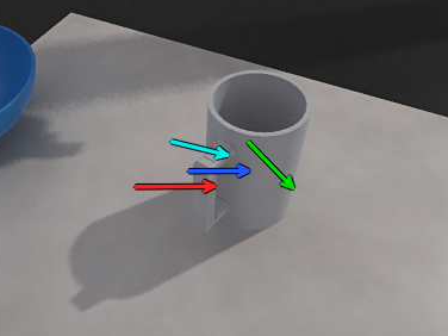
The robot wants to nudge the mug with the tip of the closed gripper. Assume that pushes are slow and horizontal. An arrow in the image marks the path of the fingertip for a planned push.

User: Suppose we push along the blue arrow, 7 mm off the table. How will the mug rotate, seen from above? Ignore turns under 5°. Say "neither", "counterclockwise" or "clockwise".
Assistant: clockwise
